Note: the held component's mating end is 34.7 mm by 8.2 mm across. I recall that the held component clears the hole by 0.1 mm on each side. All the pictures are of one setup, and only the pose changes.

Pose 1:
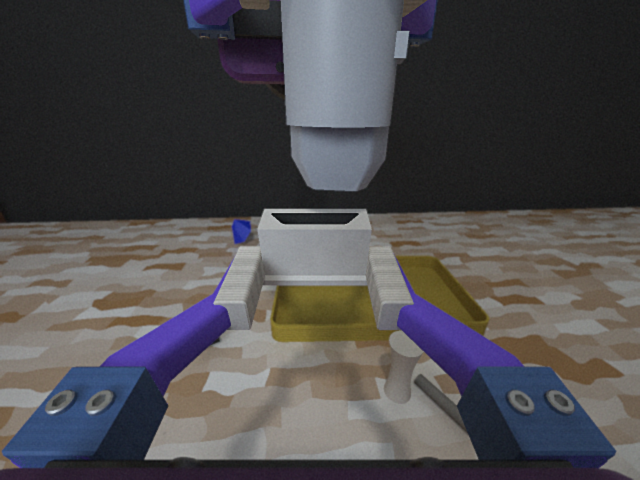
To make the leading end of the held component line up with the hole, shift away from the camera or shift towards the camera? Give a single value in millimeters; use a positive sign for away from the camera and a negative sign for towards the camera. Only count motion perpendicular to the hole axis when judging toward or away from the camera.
-4.1

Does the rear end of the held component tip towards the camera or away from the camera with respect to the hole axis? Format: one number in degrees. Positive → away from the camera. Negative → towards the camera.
9

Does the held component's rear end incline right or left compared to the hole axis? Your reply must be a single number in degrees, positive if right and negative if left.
0

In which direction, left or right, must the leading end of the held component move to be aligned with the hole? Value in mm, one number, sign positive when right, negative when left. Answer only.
-7.7

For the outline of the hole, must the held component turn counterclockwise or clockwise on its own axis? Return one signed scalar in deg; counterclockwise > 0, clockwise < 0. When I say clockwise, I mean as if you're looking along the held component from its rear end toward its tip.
9
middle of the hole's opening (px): (314, 218)

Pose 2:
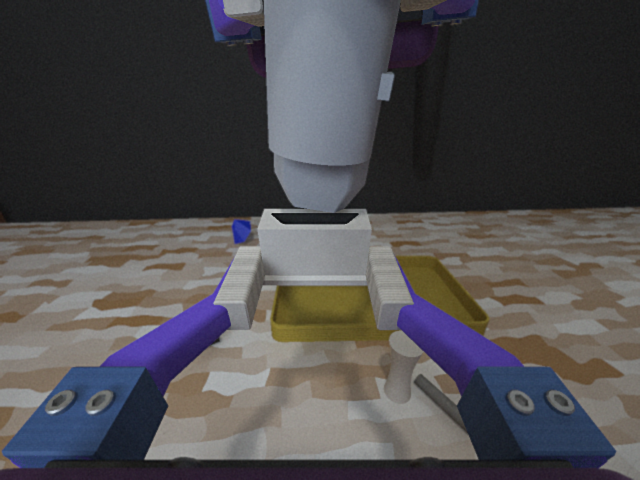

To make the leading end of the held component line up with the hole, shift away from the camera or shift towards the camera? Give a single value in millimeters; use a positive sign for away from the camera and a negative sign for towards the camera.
-3.0

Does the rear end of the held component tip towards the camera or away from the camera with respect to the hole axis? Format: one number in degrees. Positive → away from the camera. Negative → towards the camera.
-1

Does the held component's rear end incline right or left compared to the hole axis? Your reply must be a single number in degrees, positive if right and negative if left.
4

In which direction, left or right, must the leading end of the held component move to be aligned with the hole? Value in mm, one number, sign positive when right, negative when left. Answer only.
-0.2

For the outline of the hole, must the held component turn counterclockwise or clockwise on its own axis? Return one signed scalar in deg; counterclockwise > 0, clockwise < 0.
10
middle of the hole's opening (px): (314, 218)

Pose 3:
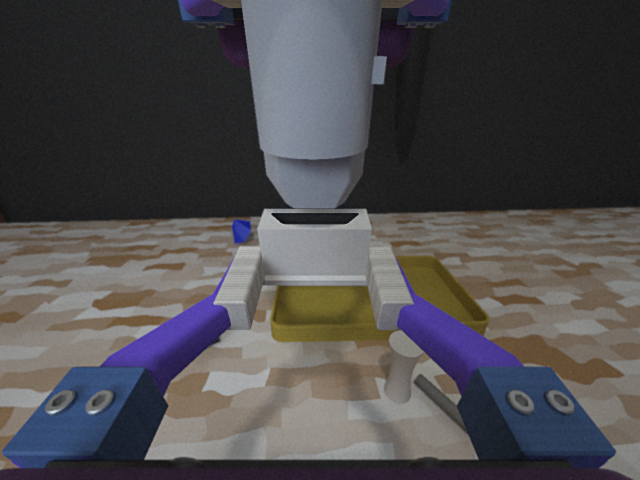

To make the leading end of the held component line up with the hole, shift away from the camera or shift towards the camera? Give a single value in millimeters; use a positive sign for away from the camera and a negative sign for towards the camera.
0.0

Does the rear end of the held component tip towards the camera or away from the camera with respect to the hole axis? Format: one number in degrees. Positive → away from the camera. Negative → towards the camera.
0

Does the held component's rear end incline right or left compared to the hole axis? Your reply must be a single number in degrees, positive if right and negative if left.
0

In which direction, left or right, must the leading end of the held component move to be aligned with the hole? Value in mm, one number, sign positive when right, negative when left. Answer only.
0.0

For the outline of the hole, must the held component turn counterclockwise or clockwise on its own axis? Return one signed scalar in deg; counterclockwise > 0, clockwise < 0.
0
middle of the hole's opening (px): (314, 218)

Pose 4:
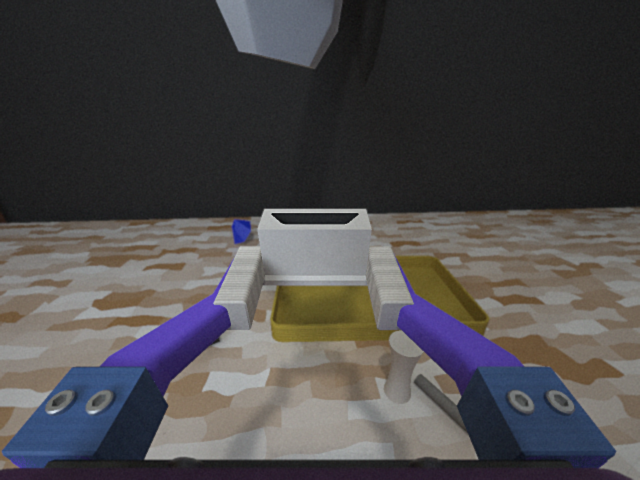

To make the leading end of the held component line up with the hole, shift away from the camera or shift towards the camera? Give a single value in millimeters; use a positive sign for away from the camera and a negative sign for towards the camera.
-1.7

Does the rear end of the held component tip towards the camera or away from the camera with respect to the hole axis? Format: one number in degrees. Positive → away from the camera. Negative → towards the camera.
5

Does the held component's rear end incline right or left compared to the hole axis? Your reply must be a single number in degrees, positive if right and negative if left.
10

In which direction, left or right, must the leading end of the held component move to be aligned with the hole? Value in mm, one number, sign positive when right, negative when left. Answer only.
8.6

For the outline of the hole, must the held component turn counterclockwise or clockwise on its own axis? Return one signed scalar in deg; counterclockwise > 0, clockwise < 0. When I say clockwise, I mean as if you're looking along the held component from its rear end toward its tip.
-24
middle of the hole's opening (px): (314, 218)

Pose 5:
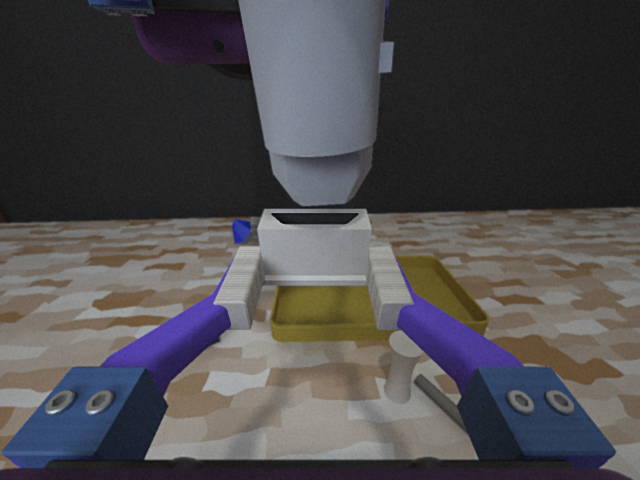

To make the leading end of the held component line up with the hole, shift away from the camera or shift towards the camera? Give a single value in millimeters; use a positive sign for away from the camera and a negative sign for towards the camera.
1.1

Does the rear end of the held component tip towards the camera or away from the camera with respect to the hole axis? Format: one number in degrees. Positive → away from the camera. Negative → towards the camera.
-2

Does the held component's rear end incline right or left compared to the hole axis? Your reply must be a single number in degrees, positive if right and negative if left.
-3

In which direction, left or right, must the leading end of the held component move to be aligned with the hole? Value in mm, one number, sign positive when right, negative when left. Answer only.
-3.4

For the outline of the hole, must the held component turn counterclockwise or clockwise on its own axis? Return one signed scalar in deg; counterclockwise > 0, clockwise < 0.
-1
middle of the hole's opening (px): (314, 218)

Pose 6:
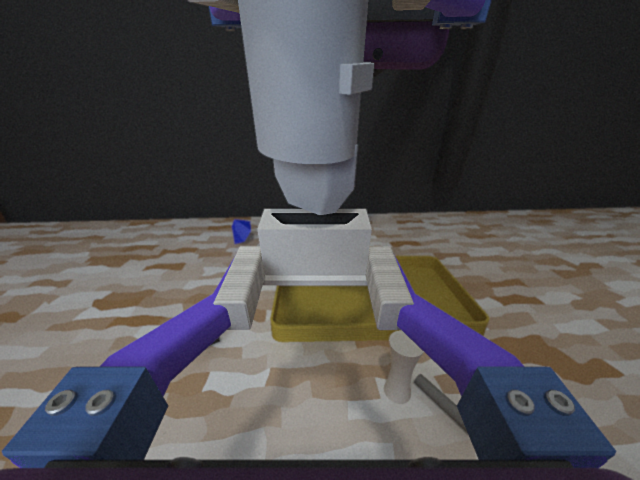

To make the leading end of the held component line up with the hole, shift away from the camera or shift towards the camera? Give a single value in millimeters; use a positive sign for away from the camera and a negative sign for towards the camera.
-1.4

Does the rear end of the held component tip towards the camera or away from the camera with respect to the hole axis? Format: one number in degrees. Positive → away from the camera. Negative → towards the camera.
-1

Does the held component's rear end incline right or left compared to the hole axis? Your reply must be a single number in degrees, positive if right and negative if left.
0

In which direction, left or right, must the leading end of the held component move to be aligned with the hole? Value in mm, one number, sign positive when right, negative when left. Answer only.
2.7

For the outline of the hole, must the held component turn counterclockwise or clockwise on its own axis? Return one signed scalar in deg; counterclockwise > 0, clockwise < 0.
36
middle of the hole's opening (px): (314, 218)

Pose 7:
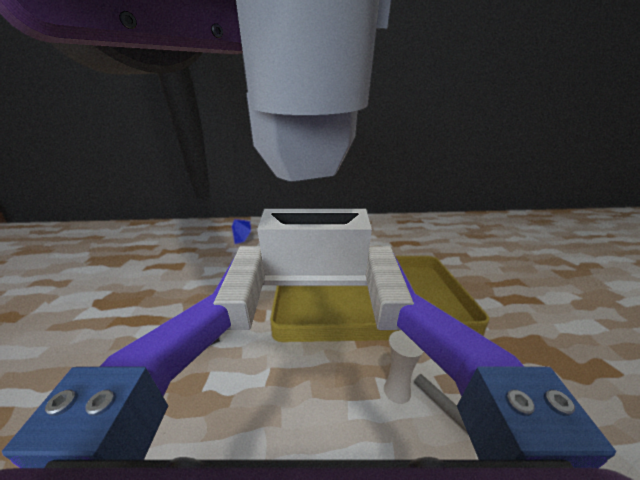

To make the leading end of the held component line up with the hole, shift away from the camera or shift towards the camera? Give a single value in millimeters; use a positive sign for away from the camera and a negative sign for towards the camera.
1.7

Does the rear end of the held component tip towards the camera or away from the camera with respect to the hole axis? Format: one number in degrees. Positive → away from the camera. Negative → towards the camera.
-1

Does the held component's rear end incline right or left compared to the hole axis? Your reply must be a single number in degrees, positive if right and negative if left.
1

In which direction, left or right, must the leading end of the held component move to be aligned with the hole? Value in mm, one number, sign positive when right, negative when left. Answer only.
1.2

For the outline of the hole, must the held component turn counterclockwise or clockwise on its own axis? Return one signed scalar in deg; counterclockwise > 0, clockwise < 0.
-20
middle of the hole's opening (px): (314, 218)

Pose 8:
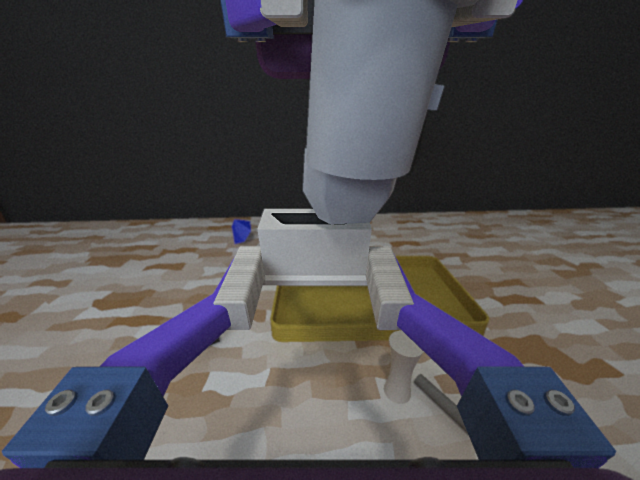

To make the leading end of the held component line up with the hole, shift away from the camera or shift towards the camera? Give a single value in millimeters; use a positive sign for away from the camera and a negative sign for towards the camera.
2.0

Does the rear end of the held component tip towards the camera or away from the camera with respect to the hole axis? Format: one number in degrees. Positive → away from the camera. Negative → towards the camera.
0

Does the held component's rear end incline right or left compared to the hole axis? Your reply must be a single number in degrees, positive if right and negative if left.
5

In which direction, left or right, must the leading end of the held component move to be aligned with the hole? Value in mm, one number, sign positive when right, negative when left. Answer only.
-12.9

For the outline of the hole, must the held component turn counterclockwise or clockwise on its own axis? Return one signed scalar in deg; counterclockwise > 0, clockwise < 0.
-12
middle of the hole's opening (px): (314, 218)
